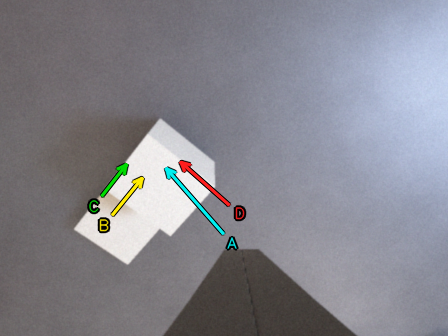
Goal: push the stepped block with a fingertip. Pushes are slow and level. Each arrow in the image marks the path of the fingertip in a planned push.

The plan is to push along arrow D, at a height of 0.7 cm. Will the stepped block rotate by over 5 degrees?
Yes.
